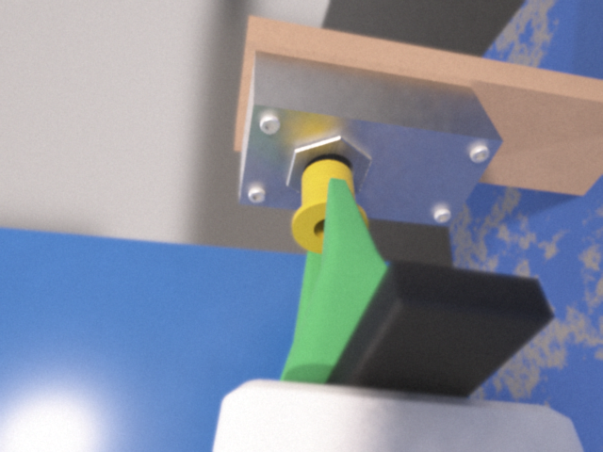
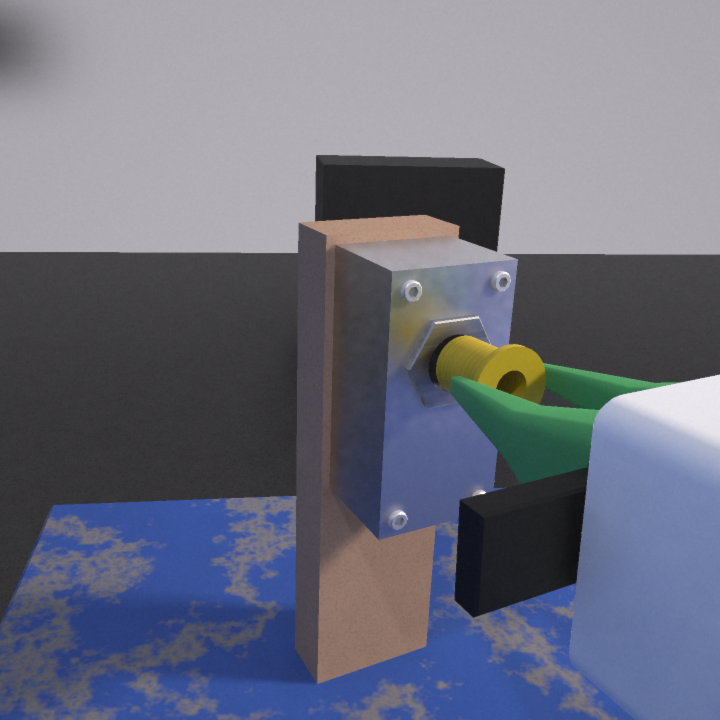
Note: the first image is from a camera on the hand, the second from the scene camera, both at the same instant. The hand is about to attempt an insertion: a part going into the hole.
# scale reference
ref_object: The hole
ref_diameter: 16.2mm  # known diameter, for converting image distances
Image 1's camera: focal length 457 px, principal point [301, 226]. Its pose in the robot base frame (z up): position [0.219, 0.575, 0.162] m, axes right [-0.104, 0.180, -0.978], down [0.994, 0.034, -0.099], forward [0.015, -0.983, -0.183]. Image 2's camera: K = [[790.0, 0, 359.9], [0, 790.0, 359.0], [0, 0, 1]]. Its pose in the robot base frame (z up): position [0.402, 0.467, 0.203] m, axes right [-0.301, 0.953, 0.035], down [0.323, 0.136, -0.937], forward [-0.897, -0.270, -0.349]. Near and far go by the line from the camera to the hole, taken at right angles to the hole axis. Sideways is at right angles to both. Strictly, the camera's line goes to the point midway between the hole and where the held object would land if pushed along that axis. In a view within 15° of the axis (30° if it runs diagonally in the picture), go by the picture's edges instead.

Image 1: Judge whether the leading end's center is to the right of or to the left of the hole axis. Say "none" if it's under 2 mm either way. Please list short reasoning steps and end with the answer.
Leading end at [327, 180], hole at [328, 173]
Gap along the axis ≈ 3.2 mm
Pushed straight in, it lands at [326, 173]
Its miss has a component of 2.2 px to the left
Scale that way ≈ 3.16 px/mm
Offset = 2.2 / 3.16 = 0.7 mm
=> none
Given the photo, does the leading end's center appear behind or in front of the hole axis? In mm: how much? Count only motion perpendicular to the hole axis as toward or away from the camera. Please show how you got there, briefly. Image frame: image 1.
Image 1: leading end at [327, 180], hole at [328, 173]
Image 2: leading end at [461, 364], hole at [454, 363]
Let g be the gap along the axis, d the offset away from image 1's camera, and s the offset to the right in image 1
s ≈ -0.7 mm
In image 1 it looks 1.9 mm out along the axis: 0.65 g + 0.76 d = 1.9
In image 2 it looks 1.8 mm out along the axis: 0.65 g - 0.46 d + 0.61 s = 1.8
Solving: g = 3.2 mm, d = -0.3 mm
=> 0.3 mm in front
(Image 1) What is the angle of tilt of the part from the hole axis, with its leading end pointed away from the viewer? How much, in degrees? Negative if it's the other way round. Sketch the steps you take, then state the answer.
Leading end at [327, 180]
10 mm back along its center line: [328, 202]
If it were straight, that would be at [330, 202]
The difference has a component of 0.5 px toward the viewer
At about 2.42 px/mm, that's 0.5 / 2.42 = 0.2 mm
Its rear end leans asin(0.2 / 10) = 1° that way, so its leading end points away from the viewer
=> 1
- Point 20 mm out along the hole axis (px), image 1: [335, 219]
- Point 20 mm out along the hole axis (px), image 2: [499, 389]
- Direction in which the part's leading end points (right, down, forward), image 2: [-0.46, -0.27, 0.84]
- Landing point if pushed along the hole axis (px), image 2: [454, 360]
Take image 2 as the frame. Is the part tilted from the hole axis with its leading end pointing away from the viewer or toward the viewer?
Away
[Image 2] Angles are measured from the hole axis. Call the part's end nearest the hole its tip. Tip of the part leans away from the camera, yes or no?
Yes
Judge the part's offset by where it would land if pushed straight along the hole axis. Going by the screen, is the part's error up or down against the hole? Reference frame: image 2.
The error is up on the screen.
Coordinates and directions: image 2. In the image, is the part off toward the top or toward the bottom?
Top
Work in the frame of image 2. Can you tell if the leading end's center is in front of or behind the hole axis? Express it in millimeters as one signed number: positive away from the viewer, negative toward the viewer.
-0.4
